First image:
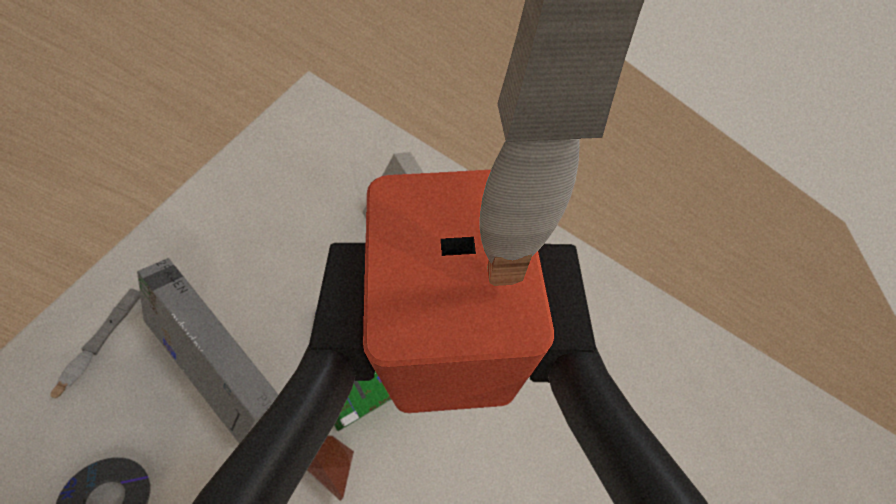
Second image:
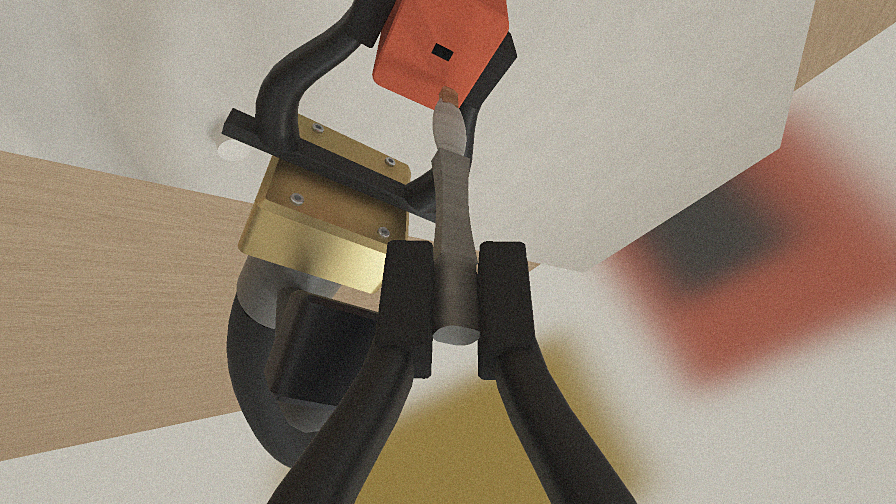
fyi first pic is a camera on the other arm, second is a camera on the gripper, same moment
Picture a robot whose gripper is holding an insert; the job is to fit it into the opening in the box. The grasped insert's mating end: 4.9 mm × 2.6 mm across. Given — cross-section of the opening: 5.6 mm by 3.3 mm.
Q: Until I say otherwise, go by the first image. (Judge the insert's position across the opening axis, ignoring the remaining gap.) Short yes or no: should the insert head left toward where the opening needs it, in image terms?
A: Yes

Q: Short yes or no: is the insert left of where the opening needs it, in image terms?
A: No

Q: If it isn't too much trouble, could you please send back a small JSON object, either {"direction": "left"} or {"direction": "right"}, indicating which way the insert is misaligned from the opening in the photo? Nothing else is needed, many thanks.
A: {"direction": "right"}

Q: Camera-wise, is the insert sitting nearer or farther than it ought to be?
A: nearer

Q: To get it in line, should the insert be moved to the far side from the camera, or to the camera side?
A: To the far side from the camera, 6.4 mm.

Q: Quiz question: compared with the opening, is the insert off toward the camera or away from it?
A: Toward it

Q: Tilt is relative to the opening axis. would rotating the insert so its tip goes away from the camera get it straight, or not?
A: yes

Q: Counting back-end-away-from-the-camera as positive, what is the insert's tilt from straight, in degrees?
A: 3 degrees

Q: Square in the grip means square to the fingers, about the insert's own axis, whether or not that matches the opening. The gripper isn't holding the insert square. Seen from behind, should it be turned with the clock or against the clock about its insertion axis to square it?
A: It should be turned against the clock.

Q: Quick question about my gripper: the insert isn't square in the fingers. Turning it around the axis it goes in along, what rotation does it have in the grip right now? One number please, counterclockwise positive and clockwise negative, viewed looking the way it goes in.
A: -27°

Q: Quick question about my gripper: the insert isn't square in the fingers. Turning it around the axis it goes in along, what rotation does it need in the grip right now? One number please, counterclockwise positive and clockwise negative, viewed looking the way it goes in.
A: 27°
